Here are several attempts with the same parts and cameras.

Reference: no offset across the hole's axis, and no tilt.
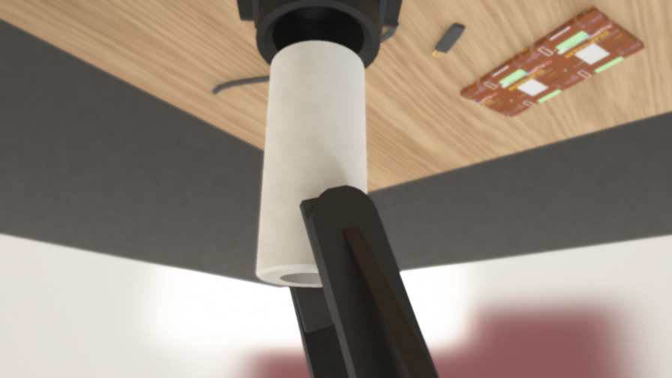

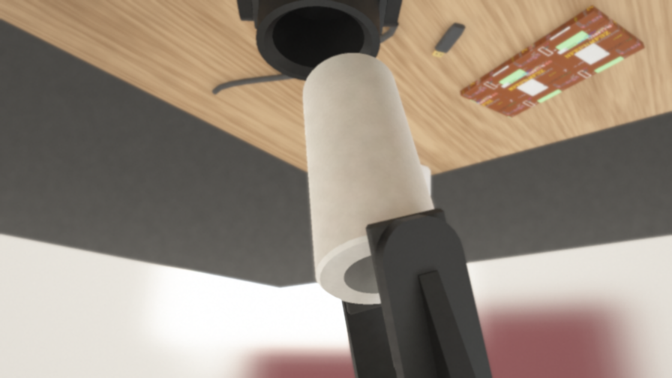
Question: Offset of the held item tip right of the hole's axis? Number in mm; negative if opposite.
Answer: 8.0

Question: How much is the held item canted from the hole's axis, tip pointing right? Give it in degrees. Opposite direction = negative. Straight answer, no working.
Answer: -5
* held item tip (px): (349, 94)
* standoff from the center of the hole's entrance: 13.1 mm

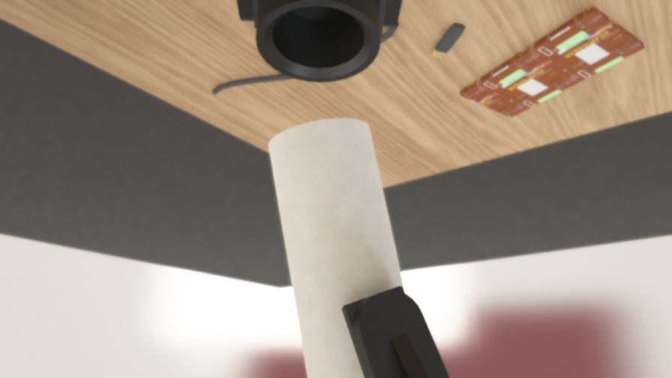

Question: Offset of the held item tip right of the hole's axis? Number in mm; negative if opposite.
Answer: 0.7

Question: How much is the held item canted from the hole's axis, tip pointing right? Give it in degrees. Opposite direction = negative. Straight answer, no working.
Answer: -12
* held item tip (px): (319, 138)
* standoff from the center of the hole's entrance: 27.6 mm

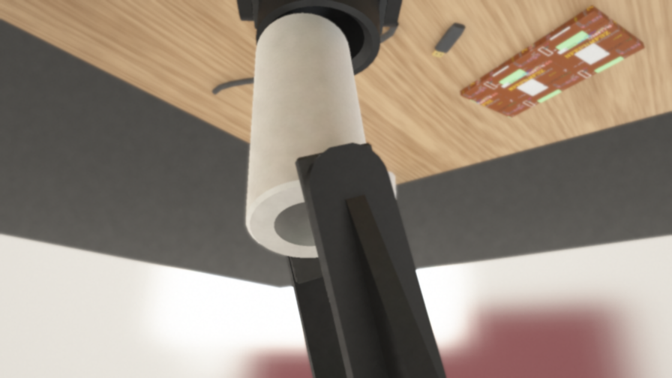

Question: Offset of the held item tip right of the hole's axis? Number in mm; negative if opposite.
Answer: -3.7

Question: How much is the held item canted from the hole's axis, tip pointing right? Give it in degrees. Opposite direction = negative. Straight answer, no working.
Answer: -4
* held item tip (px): (303, 57)
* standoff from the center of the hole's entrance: 4.4 mm
